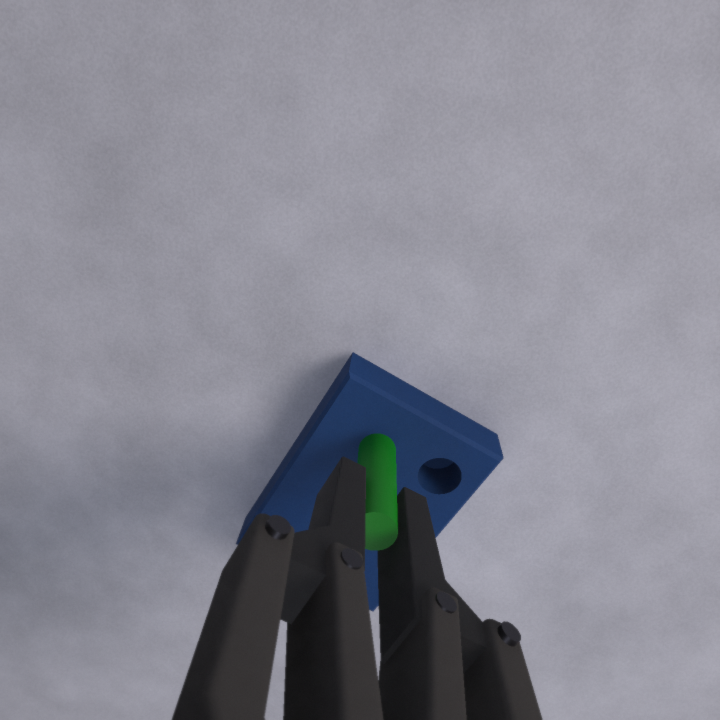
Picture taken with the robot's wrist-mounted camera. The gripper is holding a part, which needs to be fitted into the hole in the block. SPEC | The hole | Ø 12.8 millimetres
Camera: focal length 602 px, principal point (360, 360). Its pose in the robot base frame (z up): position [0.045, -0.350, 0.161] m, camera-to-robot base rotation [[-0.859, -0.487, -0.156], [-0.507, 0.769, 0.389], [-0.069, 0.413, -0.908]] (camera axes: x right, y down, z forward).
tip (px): (377, 449)
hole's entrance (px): (439, 476)
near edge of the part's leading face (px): (376, 433)
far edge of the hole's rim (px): (439, 494)
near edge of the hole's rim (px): (439, 457)
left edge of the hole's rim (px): (417, 476)
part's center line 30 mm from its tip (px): (375, 513)
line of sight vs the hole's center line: 35°
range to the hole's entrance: 18.0 cm
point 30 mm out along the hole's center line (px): (445, 548)
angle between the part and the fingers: 2°
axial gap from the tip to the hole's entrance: 2 mm
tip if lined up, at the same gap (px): (439, 479)
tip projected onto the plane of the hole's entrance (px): (377, 446)
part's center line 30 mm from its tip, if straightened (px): (371, 518)
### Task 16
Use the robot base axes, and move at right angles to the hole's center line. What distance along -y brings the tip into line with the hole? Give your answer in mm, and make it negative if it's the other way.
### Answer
1
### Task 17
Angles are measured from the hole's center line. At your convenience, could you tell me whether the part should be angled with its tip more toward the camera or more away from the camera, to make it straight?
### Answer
Toward
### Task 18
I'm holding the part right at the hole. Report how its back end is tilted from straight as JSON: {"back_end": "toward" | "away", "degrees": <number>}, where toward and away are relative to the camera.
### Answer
{"back_end": "toward", "degrees": 3}
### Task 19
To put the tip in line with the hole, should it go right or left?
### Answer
right
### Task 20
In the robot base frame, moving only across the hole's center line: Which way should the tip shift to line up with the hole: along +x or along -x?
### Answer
-x
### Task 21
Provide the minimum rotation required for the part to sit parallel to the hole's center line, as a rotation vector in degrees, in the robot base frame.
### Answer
[-3, 0, 0]
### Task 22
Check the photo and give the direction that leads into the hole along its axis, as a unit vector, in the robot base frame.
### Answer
[0.00, 0.00, -1.00]
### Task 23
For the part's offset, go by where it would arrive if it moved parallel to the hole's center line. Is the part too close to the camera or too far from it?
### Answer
Too close
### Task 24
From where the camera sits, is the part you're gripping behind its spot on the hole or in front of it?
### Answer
In front
